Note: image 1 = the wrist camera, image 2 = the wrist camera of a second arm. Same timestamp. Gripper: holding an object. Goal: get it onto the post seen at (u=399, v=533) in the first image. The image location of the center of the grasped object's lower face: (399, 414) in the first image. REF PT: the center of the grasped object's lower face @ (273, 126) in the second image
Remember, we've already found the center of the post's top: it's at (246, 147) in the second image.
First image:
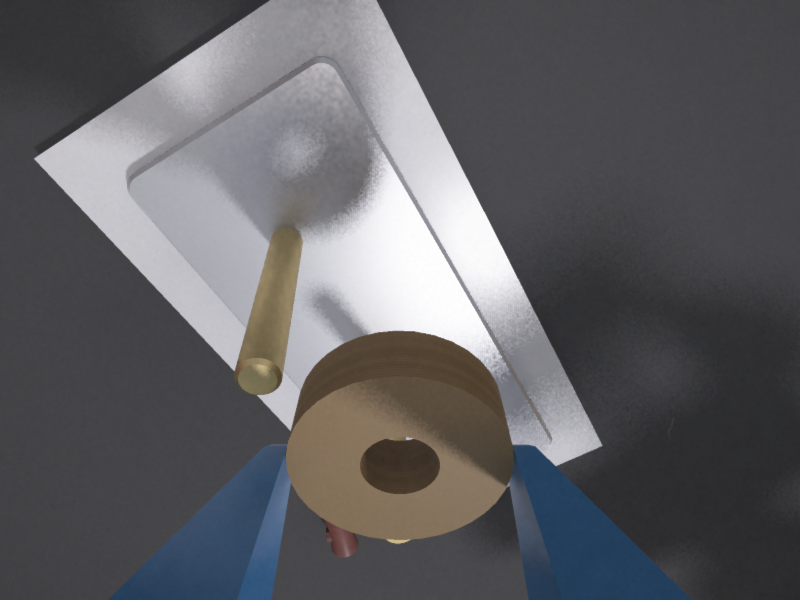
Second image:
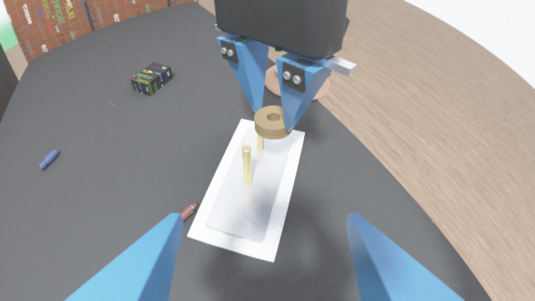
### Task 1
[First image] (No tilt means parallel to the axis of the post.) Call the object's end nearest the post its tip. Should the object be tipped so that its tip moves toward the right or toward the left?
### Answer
Its tip should move toward the left.

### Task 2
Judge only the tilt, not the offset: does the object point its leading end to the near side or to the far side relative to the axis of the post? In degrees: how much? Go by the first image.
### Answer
1.1° to the far side

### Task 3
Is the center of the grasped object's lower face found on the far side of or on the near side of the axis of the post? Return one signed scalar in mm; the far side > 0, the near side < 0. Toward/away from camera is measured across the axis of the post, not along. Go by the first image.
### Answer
-34.2

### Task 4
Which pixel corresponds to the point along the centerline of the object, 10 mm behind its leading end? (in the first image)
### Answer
(399, 457)

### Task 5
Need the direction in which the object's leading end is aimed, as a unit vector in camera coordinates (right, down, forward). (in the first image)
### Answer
[0.00, -0.50, 0.87]

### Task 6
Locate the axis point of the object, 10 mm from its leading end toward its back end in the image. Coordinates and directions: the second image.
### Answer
(273, 118)

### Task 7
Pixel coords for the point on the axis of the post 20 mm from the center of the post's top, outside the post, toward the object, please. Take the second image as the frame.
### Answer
(246, 131)

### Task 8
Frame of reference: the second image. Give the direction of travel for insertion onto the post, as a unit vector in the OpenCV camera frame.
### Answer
[-0.03, 0.64, 0.77]

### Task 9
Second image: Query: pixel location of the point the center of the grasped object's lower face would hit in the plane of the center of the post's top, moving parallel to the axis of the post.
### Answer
(273, 128)

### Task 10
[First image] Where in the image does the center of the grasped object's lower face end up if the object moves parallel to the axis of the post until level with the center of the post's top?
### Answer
(399, 407)
